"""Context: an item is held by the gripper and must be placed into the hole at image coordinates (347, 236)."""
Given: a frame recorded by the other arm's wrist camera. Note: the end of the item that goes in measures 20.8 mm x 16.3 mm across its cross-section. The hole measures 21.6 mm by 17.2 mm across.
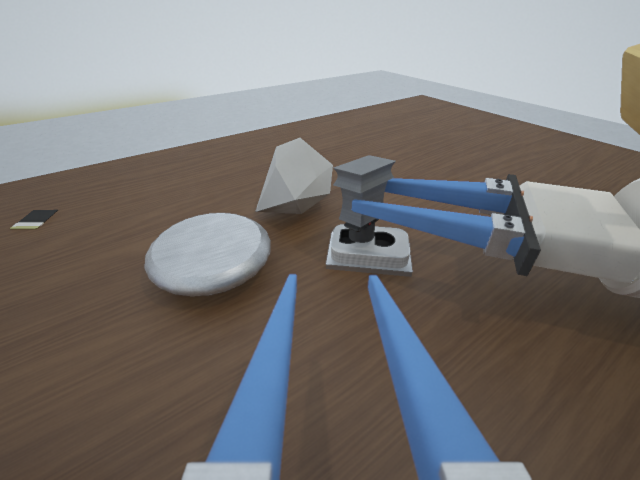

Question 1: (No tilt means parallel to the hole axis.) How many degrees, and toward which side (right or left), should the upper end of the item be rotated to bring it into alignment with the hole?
2° to the right
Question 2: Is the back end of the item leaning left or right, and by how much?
Left, 2°
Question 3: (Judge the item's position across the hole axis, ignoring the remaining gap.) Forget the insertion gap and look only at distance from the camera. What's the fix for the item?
Move it away from the camera.
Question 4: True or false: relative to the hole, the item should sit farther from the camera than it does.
True
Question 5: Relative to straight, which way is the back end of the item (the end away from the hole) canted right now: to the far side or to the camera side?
Far side
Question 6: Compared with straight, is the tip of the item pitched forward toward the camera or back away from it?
The tip is pitched forward toward the camera.
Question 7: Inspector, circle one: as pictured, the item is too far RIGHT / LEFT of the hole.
Right
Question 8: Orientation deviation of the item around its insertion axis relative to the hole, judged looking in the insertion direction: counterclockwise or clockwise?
clockwise
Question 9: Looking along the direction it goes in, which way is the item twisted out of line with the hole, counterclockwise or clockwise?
It's twisted 35° clockwise out of line.
